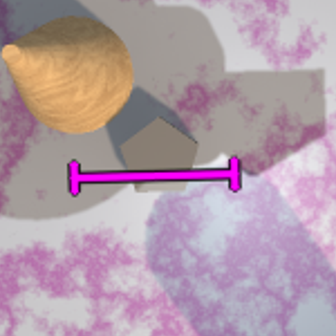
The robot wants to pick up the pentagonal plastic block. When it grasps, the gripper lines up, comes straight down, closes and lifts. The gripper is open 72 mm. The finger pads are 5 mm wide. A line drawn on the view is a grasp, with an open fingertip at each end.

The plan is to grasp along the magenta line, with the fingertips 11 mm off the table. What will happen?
It's held firmly, and lifts cleanly.
